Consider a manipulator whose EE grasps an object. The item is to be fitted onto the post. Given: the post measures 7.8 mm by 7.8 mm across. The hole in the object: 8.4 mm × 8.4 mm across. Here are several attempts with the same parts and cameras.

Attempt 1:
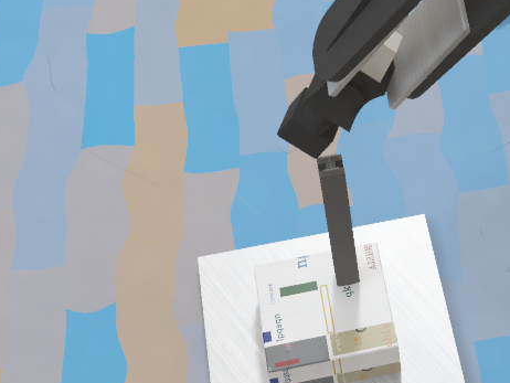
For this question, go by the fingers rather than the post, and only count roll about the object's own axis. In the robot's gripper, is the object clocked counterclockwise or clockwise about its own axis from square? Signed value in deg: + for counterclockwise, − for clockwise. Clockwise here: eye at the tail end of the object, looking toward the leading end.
-26
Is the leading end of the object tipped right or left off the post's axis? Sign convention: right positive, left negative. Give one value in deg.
-33
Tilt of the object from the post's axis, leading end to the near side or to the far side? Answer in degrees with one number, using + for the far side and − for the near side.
9
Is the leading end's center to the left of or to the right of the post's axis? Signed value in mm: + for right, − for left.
-6.6
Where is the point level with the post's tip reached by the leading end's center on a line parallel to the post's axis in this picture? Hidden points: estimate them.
(308, 164)
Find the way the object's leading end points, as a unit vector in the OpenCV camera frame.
[-0.57, 0.56, 0.60]

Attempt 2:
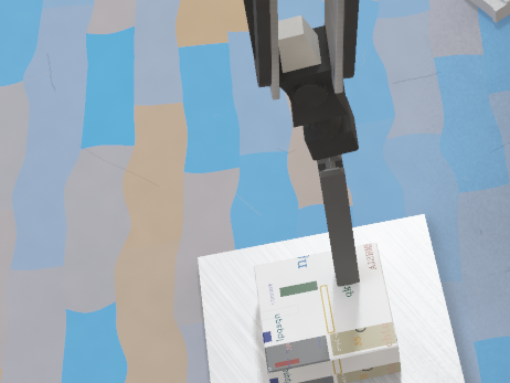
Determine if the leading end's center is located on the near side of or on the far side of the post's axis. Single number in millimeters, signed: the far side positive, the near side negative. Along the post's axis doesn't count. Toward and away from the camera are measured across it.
-0.4
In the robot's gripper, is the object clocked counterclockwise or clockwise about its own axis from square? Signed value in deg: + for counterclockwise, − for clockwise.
-3
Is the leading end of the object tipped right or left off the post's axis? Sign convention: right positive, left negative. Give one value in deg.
9
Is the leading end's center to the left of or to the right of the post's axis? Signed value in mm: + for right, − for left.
2.1
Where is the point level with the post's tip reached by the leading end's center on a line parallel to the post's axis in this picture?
(337, 162)
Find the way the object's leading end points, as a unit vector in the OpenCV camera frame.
[0.15, 0.66, 0.74]

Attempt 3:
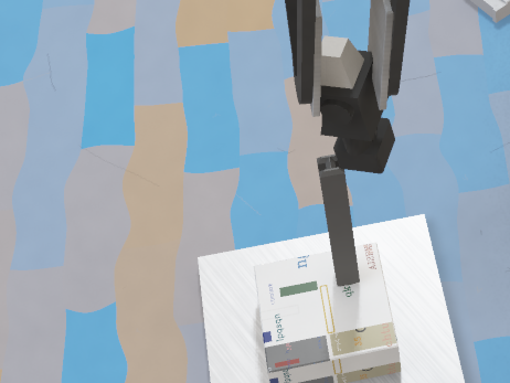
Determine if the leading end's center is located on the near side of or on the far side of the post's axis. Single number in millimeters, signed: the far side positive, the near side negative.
0.4
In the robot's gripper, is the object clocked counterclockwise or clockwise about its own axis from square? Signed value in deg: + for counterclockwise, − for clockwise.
-28
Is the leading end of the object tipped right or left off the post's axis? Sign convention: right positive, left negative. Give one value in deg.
7
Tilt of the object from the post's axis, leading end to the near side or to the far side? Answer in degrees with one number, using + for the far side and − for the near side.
0
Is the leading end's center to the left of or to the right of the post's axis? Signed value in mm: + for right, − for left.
11.8
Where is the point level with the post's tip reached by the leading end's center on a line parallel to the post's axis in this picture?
(368, 156)
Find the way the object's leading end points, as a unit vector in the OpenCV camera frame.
[0.13, 0.66, 0.74]

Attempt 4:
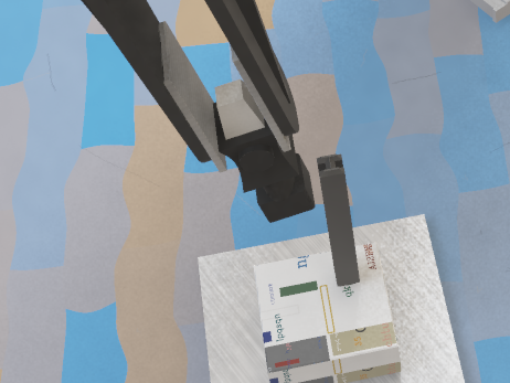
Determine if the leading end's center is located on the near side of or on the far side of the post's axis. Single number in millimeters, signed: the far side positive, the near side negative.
-19.3
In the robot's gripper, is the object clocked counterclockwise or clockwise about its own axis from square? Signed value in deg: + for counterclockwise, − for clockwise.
0
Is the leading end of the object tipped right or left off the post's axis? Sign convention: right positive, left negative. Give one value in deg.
12
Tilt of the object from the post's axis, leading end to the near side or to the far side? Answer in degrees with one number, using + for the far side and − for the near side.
0
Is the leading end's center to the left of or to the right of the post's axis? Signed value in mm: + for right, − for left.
-13.6
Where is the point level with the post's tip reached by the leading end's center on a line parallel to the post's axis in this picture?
(293, 220)
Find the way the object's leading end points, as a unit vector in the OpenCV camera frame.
[0.20, 0.63, 0.75]

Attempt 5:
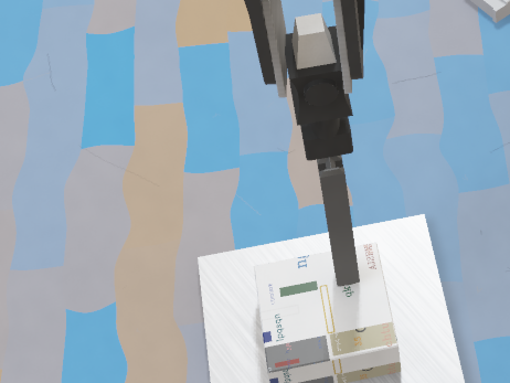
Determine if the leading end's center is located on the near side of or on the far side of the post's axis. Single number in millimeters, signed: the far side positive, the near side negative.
-0.2
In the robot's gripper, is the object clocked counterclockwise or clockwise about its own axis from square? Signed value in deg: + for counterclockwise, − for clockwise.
8
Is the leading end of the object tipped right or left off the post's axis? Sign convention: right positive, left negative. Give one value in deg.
0
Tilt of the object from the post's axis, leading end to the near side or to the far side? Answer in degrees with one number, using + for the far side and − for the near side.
0
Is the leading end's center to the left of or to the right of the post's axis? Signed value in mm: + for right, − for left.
0.1
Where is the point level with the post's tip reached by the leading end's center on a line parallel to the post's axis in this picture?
(330, 163)
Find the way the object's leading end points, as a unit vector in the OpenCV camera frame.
[0.00, 0.69, 0.73]

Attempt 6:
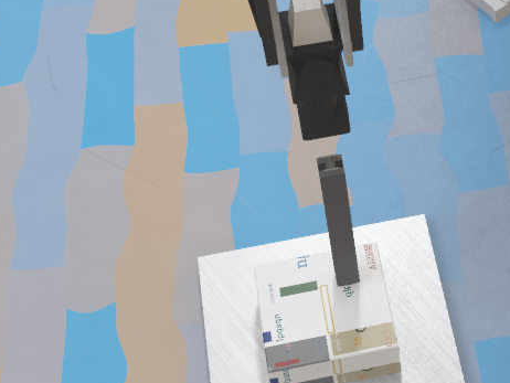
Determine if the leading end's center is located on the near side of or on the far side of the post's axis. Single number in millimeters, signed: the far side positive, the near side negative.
0.0
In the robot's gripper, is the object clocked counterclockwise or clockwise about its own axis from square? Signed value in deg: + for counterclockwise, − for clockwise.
0
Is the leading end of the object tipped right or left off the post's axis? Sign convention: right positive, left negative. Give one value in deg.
0
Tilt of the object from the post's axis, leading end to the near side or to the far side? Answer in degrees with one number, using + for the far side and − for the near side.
0
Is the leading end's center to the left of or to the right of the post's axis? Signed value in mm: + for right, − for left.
0.0
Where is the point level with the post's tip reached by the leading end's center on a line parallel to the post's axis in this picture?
(330, 162)
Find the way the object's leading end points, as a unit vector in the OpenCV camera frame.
[0.00, 0.68, 0.73]

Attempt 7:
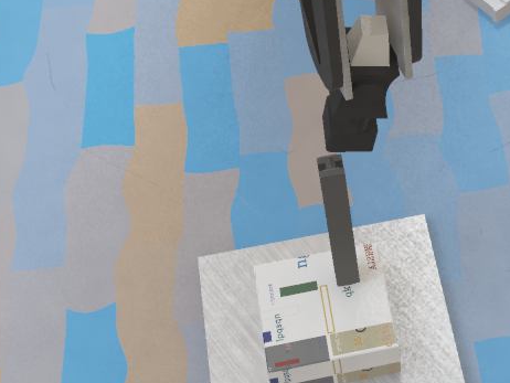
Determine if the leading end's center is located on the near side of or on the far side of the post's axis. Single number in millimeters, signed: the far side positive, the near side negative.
0.5
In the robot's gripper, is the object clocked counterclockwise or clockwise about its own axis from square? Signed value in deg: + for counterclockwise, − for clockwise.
-16
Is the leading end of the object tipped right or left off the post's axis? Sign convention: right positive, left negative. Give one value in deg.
-13
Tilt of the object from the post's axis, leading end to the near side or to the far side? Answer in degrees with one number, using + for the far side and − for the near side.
4
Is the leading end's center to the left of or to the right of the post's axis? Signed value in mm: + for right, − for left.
6.4
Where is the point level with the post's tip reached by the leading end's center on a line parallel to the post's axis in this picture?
(350, 158)
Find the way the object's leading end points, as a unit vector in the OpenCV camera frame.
[-0.23, 0.64, 0.73]

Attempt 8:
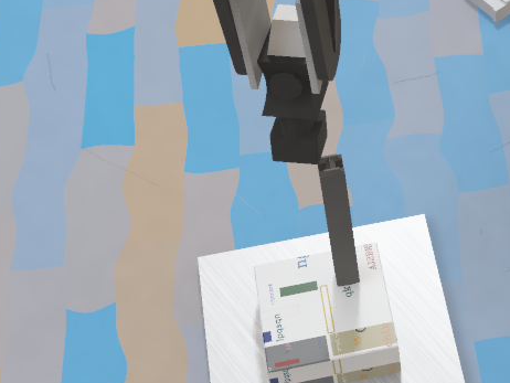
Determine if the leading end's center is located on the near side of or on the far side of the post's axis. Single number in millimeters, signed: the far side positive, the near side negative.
-1.0
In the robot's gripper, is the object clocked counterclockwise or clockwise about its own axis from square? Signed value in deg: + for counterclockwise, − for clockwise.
0
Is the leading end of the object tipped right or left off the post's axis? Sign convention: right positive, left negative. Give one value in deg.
-3
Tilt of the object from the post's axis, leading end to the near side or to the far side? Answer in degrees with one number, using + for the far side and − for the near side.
-10
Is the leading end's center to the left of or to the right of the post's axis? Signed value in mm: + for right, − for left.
-8.2
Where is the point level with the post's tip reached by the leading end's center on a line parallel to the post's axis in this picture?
(303, 169)
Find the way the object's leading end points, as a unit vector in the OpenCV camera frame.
[-0.02, 0.80, 0.60]
